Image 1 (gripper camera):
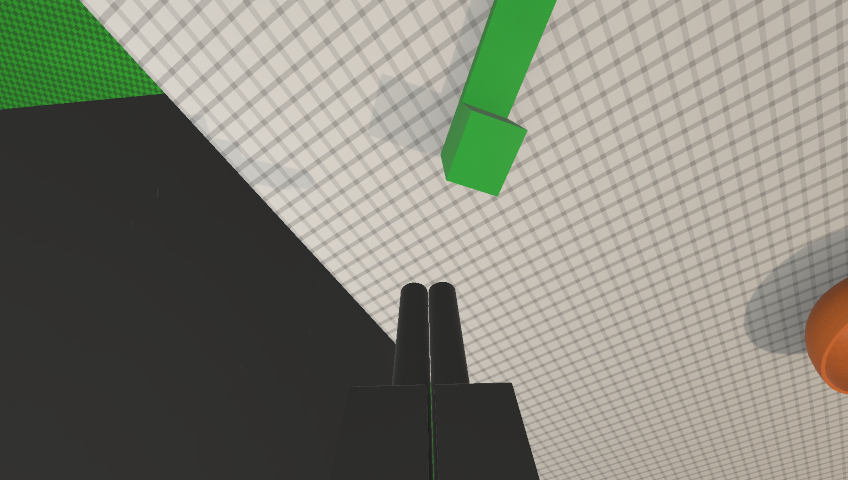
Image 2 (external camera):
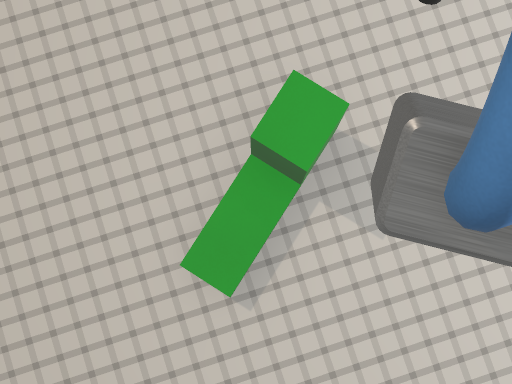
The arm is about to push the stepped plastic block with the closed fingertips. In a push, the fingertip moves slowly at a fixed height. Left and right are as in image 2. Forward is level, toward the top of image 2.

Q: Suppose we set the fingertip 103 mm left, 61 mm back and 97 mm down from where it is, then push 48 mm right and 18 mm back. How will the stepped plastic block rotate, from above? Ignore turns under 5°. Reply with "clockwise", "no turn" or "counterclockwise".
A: counterclockwise
